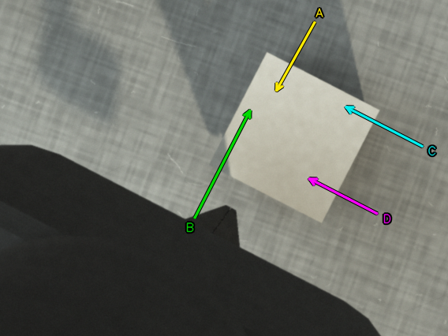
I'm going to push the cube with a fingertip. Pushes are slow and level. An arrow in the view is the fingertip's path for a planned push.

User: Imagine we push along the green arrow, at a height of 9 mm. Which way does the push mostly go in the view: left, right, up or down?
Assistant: up

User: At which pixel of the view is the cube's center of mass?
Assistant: (295, 134)

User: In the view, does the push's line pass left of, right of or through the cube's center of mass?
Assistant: Left of it

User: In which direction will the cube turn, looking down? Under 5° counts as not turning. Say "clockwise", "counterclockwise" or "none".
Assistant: clockwise
